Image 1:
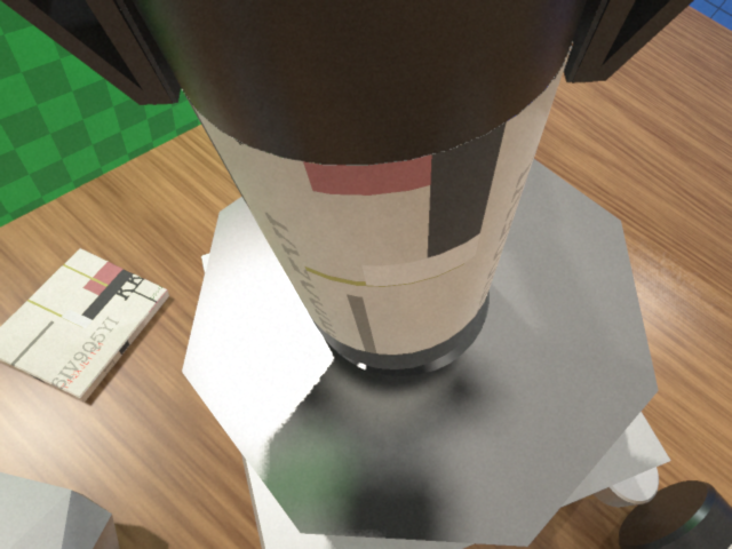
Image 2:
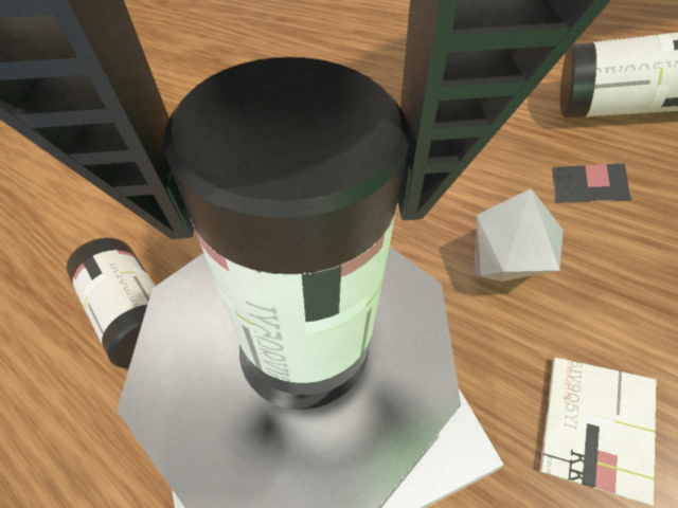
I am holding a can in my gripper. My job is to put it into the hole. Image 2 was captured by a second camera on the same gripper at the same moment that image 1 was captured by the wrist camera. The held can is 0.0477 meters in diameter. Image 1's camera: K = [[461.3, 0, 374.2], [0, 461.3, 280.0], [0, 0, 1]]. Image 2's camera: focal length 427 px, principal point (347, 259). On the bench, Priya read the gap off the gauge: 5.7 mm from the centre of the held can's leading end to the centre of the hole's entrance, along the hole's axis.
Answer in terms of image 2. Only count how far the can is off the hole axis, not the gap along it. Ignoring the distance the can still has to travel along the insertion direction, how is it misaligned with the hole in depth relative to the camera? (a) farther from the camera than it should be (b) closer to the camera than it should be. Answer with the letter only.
a
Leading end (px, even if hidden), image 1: (394, 284)
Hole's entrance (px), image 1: (399, 288)
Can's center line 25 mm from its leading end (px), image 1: (389, 235)
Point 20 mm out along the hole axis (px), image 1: (401, 253)
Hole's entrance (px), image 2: (304, 343)
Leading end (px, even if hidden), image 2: (307, 333)
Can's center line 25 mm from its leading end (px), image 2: (304, 300)
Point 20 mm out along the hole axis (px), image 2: (299, 319)
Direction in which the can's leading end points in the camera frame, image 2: [-0.04, 0.58, 0.81]
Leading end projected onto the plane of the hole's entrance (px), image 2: (308, 339)
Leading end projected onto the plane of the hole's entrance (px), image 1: (394, 292)

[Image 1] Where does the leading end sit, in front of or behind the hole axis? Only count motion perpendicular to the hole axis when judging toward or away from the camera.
In front
